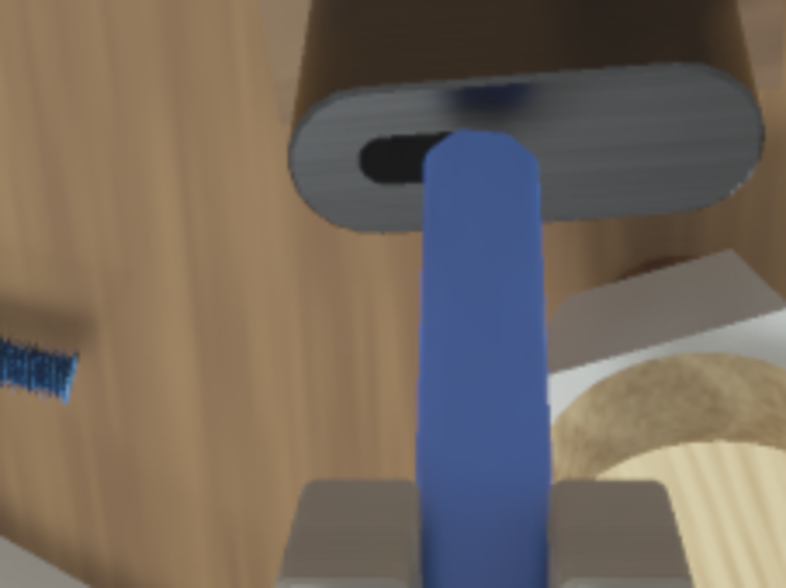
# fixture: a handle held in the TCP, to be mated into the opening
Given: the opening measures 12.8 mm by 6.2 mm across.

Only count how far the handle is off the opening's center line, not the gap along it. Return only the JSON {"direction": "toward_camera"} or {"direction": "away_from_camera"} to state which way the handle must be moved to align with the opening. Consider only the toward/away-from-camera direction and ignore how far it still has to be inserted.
{"direction": "away_from_camera"}
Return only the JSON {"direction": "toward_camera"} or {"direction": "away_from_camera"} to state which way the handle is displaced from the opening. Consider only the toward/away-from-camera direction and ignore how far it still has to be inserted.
{"direction": "toward_camera"}
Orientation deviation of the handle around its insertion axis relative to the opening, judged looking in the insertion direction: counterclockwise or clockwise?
clockwise
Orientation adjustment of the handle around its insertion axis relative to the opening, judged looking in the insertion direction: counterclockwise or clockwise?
counterclockwise
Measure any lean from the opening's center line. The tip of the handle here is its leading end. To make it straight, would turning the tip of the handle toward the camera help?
No
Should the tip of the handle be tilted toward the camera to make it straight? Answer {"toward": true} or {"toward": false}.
{"toward": false}
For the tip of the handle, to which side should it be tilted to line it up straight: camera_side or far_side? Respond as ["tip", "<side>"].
["tip", "far_side"]
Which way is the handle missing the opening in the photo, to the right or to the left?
It's missing it to the right.
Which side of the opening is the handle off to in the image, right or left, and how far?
Right, 6.8 mm
